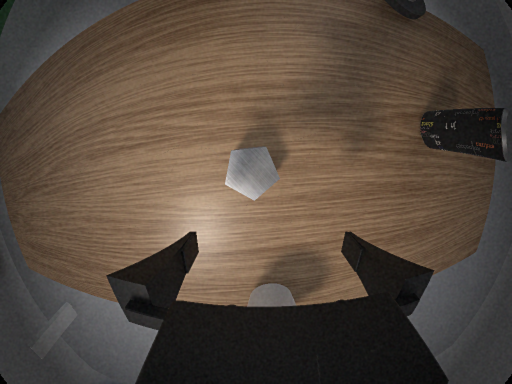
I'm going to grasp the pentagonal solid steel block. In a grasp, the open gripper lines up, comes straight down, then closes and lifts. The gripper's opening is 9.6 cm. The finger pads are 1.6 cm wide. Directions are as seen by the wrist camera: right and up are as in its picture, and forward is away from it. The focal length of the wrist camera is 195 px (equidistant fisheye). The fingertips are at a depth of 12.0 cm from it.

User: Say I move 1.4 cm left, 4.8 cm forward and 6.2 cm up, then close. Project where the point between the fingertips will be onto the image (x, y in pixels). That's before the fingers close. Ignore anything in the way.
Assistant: (251, 157)

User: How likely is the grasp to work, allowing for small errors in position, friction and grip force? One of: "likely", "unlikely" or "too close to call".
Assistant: too close to call

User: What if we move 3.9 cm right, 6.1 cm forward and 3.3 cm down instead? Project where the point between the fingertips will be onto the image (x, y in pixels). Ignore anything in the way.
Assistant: (305, 259)

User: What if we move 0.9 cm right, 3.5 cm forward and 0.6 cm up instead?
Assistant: (279, 225)

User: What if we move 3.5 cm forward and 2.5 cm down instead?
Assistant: (268, 261)

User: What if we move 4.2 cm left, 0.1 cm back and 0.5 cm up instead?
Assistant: (205, 235)

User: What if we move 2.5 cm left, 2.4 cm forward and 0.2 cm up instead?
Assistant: (236, 233)

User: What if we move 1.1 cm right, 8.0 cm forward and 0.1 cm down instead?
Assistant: (276, 224)

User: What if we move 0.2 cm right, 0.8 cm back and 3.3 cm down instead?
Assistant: (275, 296)
